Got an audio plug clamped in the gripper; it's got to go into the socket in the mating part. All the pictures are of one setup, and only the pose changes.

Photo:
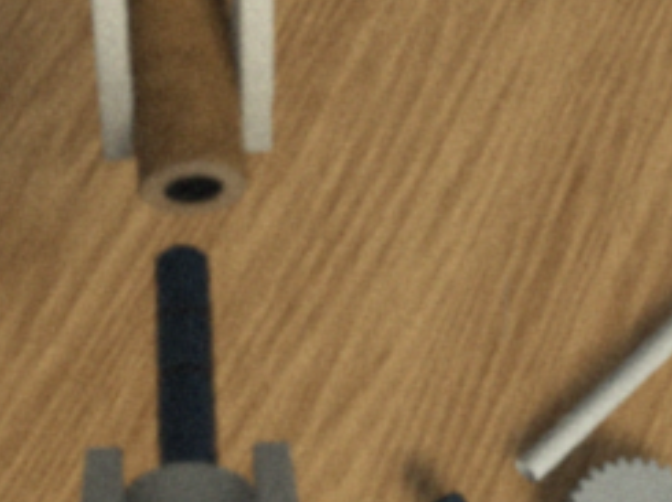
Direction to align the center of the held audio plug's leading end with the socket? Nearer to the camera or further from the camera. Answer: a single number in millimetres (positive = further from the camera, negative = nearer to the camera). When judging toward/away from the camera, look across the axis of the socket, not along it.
0.0
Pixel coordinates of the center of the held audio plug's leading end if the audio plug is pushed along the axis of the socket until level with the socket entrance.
[176, 191]

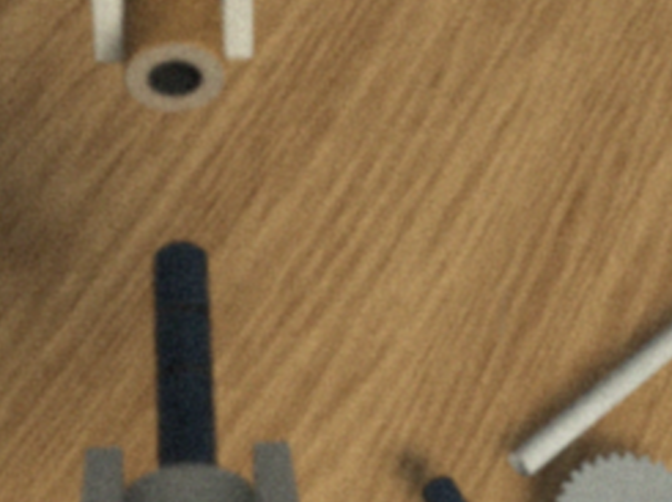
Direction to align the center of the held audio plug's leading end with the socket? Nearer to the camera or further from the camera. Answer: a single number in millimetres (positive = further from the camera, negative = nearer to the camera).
1.7
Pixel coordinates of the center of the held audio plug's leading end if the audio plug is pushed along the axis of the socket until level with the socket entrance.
[173, 69]

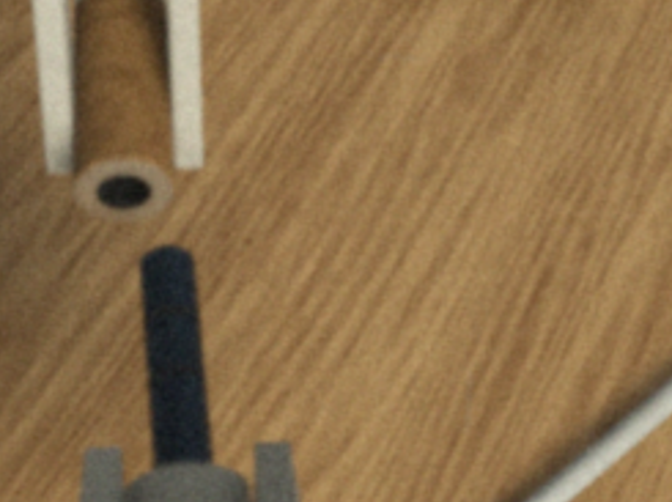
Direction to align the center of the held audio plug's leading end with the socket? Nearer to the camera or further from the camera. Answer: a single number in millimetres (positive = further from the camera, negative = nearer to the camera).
9.1
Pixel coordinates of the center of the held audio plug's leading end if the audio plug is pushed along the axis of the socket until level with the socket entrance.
[162, 143]

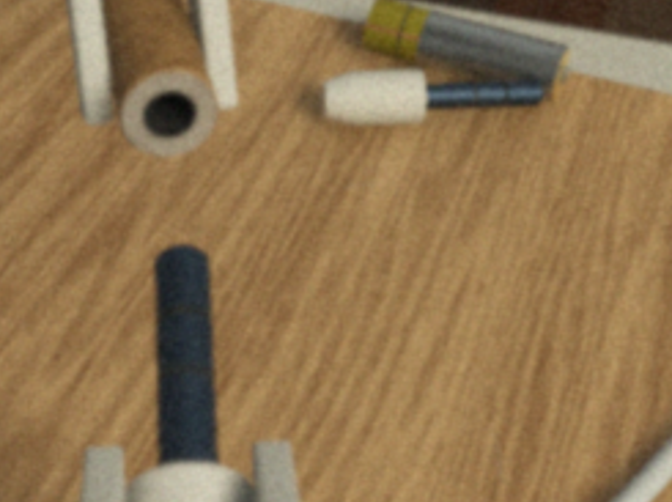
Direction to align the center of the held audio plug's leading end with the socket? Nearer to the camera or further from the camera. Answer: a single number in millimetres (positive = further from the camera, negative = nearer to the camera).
-1.5
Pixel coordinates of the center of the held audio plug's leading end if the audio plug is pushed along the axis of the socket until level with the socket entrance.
[147, 132]

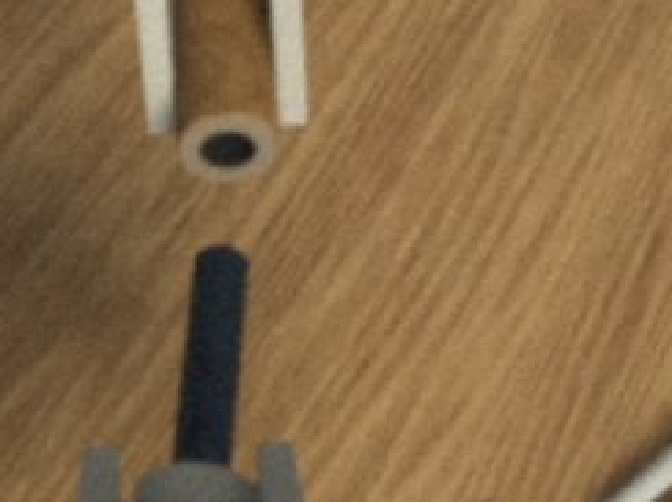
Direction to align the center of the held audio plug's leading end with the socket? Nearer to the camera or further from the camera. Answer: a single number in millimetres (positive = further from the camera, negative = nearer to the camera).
3.1
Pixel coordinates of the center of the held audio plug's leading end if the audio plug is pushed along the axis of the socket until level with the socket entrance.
[216, 133]

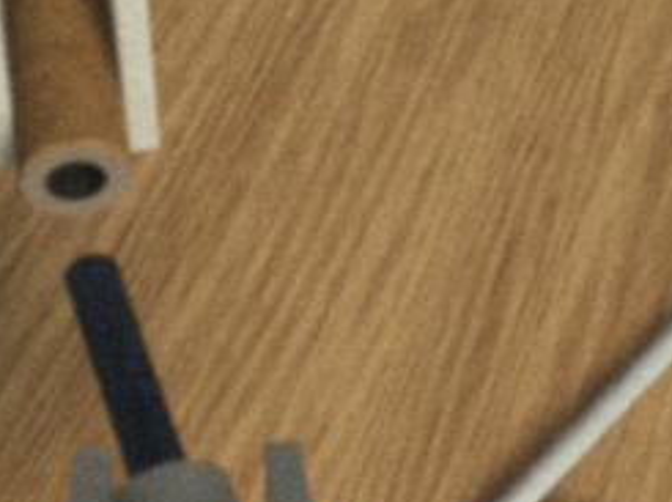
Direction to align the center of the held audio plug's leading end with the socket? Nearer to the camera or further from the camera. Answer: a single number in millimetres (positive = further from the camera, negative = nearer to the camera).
-6.5
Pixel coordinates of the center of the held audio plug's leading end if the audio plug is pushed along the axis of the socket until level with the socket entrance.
[82, 216]

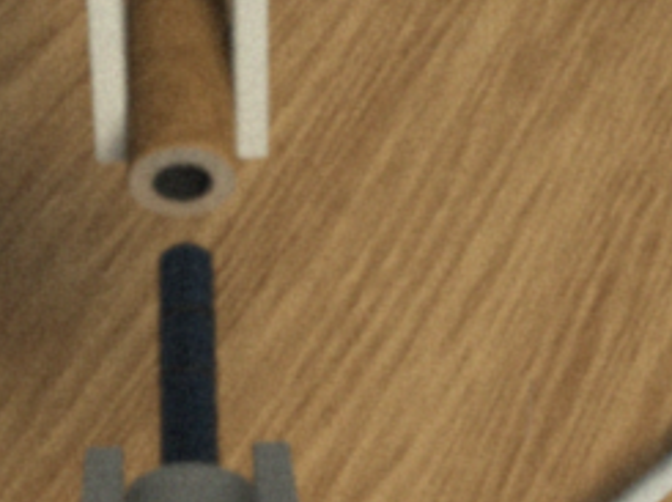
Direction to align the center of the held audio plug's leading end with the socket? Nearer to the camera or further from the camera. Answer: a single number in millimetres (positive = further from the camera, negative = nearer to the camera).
-3.7
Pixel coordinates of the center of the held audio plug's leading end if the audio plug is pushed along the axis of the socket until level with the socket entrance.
[184, 202]

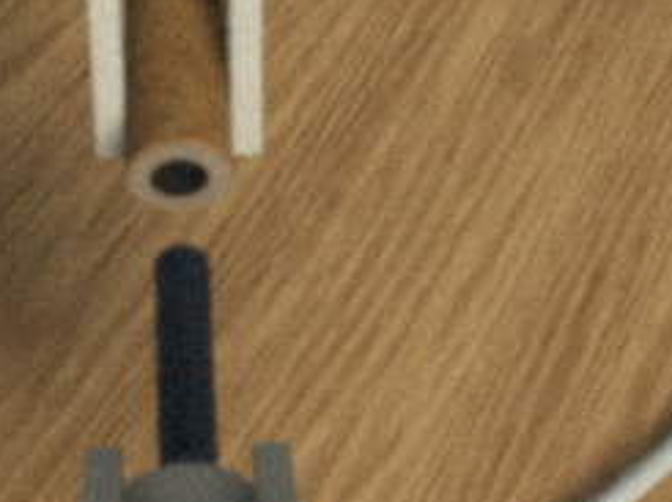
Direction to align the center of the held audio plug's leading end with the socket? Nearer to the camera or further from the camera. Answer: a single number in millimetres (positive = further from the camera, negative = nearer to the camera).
0.0
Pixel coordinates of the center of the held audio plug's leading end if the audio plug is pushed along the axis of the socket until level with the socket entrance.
[179, 178]
